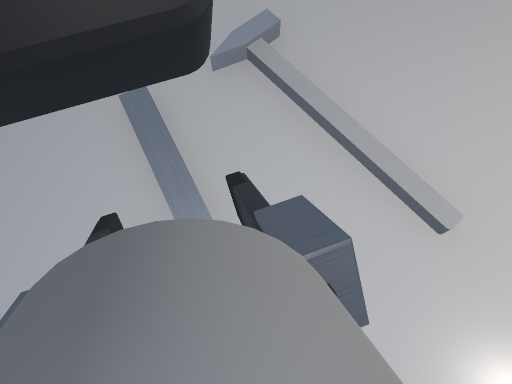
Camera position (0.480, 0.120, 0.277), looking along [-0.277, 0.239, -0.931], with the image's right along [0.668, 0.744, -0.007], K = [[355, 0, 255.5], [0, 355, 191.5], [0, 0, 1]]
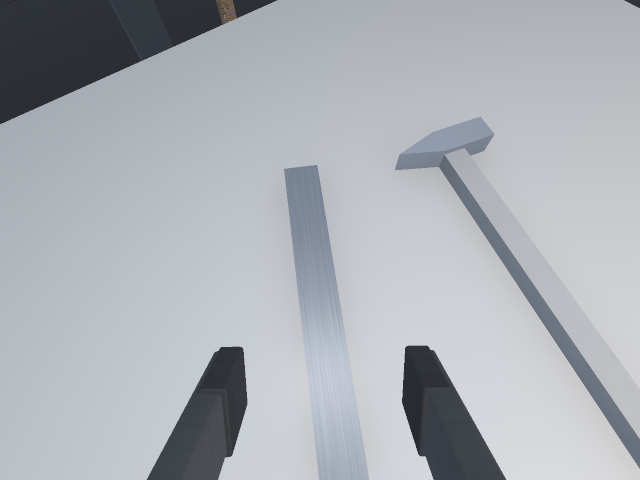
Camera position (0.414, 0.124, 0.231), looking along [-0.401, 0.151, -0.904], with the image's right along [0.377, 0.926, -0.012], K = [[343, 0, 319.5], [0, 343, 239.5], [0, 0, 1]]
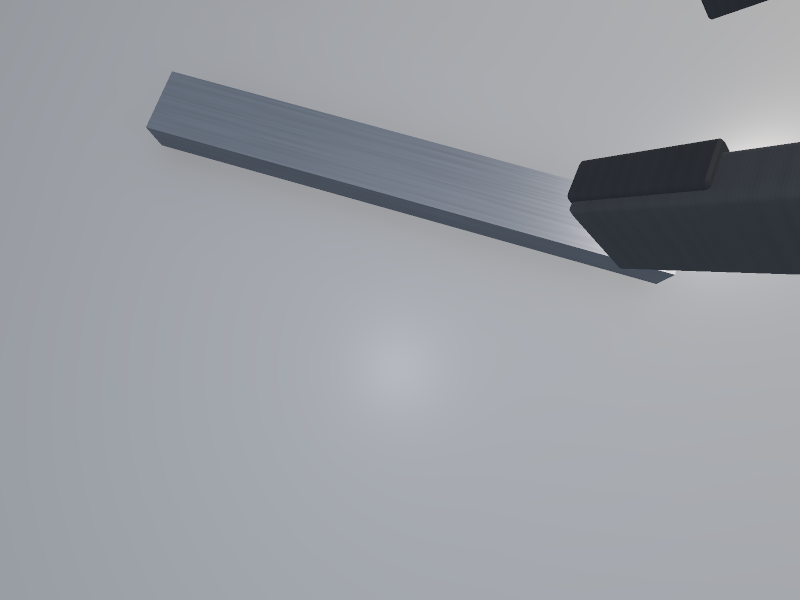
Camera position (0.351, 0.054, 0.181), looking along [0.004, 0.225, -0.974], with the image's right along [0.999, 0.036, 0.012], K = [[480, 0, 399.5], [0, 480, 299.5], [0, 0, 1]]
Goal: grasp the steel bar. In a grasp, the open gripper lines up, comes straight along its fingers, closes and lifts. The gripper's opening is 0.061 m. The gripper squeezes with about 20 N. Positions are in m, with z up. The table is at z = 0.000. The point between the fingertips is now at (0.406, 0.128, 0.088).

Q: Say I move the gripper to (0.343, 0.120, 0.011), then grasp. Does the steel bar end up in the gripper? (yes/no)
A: no

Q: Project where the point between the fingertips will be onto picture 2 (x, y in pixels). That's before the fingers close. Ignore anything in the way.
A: (276, 294)

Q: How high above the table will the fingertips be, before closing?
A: 0.011 m

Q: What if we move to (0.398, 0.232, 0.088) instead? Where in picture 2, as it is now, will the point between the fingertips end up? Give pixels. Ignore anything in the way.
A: (535, 261)

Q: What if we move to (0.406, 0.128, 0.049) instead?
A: (324, 381)

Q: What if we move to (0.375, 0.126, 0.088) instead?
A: (293, 304)

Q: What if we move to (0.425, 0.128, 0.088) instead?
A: (344, 429)
